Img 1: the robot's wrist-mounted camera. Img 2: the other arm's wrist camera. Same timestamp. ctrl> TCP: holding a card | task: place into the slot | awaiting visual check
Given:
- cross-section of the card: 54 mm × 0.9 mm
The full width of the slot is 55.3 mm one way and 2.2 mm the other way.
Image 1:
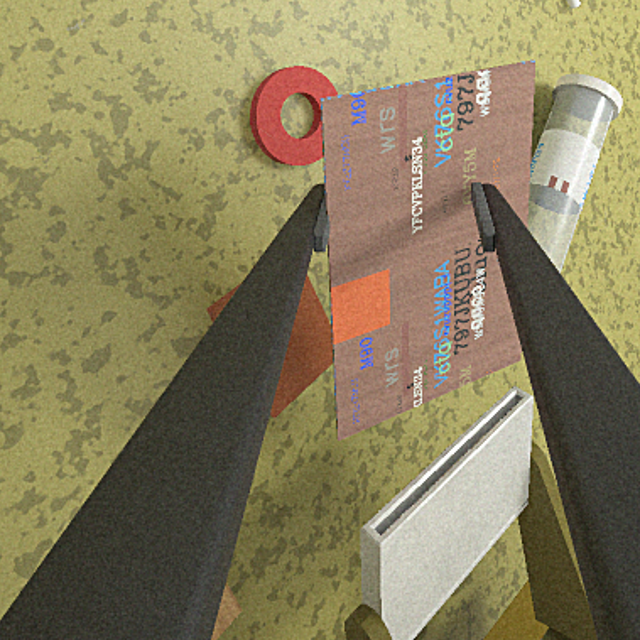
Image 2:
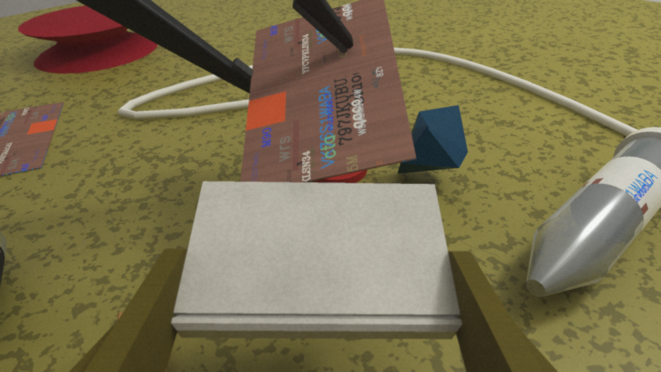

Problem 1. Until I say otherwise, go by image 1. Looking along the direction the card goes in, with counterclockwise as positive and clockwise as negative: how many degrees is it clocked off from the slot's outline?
-18.0°

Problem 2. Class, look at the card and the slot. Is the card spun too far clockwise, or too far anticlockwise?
clockwise

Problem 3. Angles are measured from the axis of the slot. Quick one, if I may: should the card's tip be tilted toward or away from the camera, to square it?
Toward

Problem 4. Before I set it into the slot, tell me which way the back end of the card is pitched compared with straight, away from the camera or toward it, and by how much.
Toward the camera by 2.3°

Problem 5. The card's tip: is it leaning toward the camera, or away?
away

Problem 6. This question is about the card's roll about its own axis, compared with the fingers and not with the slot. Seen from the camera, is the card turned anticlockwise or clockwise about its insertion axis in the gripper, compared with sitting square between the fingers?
Anticlockwise

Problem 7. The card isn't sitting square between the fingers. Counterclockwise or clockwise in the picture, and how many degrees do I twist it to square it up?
Clockwise, 28.3°

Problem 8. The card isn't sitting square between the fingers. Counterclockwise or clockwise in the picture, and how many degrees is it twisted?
Counterclockwise, 28.3°

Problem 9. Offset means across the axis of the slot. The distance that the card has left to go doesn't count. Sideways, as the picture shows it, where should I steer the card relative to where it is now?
Further right

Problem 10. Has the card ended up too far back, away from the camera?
Yes

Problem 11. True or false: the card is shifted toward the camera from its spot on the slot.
False
